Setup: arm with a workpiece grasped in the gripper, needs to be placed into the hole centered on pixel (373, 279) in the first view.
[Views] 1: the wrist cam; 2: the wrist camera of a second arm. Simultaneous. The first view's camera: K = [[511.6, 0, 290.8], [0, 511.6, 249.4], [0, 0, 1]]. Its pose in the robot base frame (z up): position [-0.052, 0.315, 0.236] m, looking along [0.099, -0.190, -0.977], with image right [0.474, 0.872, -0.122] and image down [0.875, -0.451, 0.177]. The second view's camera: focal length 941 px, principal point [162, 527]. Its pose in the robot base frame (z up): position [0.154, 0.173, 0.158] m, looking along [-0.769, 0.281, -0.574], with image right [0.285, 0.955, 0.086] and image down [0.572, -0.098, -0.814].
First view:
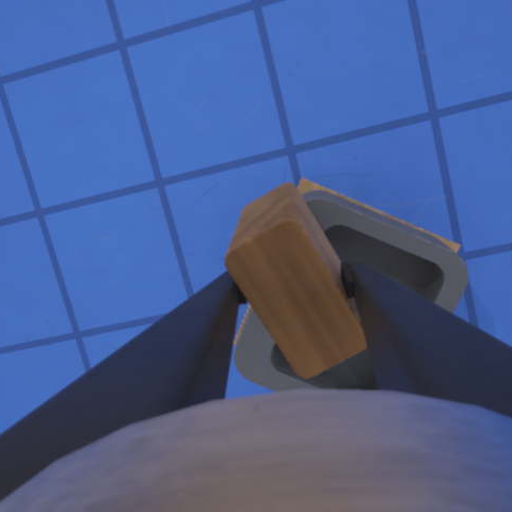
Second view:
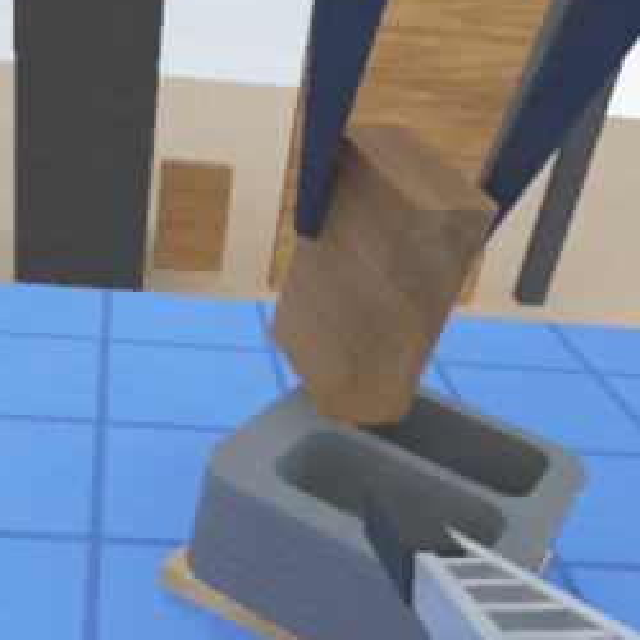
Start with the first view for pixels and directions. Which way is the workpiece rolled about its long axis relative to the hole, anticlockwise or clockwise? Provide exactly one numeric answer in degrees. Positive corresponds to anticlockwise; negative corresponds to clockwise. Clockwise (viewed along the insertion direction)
-37

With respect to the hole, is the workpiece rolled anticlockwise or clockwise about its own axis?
Clockwise

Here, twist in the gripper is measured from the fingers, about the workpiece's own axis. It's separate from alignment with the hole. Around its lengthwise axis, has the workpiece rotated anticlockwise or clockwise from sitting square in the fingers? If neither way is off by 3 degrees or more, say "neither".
Anticlockwise

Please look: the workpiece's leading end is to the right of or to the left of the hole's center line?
Left

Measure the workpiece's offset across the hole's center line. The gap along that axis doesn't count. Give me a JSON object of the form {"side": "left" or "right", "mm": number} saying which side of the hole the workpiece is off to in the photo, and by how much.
{"side": "left", "mm": 28.5}

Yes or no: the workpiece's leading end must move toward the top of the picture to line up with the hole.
No

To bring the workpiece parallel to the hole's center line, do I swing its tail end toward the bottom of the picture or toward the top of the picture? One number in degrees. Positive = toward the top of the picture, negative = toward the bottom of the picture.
5
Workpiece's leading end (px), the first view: [294, 243]
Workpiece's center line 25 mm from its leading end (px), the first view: [296, 266]
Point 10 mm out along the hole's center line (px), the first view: [377, 287]
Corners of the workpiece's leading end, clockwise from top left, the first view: [237, 210], [291, 178], [349, 275], [297, 303]
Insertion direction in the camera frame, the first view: [0.04, -0.21, 0.98]
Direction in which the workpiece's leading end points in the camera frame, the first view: [-0.01, -0.29, 0.96]
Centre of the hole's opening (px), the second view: [444, 435]
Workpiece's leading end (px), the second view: [332, 373]
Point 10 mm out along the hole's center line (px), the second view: [459, 399]
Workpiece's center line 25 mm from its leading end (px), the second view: [366, 283]
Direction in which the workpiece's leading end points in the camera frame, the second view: [-0.19, 0.71, 0.68]
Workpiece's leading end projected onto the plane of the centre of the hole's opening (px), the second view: [330, 380]
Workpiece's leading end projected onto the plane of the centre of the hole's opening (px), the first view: [294, 242]
